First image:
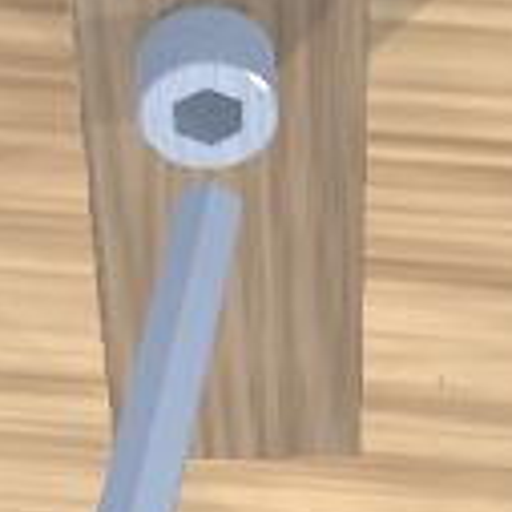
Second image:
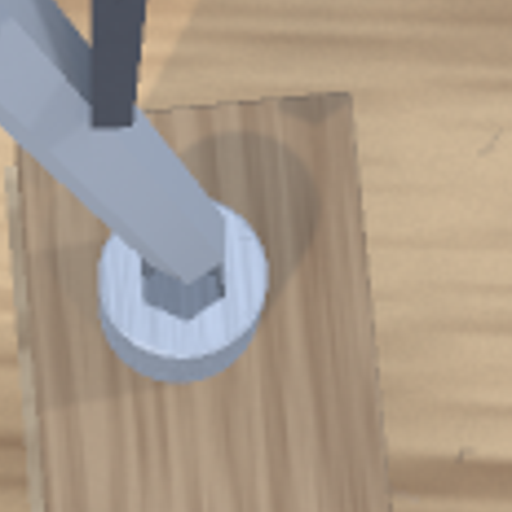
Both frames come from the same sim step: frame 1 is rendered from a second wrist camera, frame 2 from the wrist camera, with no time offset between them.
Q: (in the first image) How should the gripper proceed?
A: Swing the held workpiece's back end 12° right and 5° towards the camera, pivoting on its leading end. Roll it 5° counterclockwise, as seen from its back end. Shift the held workpiece 0.0007 m towards the camera. Then push it straight in.
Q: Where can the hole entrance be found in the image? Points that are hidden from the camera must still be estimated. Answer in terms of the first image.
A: (208, 118)
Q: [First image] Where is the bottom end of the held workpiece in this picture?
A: (211, 201)
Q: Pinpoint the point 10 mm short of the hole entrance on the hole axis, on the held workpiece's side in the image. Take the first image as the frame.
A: (210, 184)
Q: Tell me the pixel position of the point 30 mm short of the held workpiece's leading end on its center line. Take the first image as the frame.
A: (150, 454)
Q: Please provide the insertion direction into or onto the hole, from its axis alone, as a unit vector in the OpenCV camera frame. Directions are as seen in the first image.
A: [0.05, -0.58, 0.81]
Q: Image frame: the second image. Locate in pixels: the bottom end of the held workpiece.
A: (187, 242)
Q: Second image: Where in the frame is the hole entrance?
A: (182, 274)
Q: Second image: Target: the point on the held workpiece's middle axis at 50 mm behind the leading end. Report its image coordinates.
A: (44, 86)
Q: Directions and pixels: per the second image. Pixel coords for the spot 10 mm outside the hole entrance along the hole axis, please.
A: (186, 240)
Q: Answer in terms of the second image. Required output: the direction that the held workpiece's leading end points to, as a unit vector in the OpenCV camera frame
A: [0.28, 0.00, 0.96]
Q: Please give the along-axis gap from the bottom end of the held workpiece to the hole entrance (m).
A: 0.0118 m
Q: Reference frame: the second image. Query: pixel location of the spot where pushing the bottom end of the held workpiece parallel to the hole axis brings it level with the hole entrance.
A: (183, 282)
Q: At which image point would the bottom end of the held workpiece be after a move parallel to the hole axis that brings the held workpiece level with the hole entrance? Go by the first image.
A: (208, 123)
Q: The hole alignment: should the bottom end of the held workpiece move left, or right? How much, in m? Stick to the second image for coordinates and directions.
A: Left, 0.0001 m
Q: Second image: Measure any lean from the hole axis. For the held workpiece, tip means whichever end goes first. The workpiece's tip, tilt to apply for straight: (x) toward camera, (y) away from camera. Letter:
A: x
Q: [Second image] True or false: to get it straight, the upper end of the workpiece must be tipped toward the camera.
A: False
